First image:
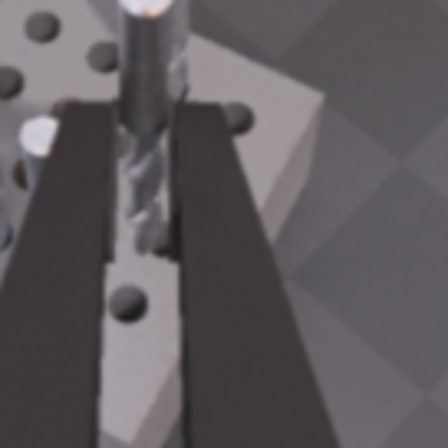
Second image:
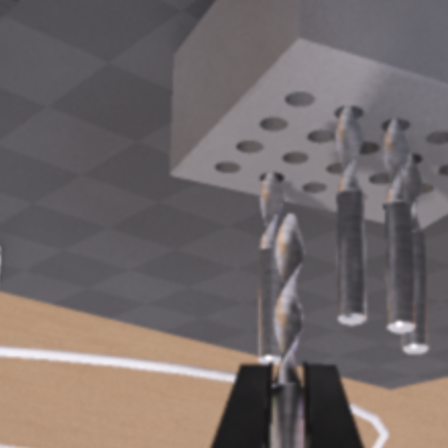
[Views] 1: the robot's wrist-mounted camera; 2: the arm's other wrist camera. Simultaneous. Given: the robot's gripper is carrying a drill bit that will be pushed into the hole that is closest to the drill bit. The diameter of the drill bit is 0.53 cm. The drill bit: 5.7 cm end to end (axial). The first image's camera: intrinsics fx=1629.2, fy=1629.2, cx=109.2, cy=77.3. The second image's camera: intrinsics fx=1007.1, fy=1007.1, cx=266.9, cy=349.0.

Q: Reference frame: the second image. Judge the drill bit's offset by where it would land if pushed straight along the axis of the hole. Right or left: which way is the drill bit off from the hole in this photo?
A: It's off to the left.
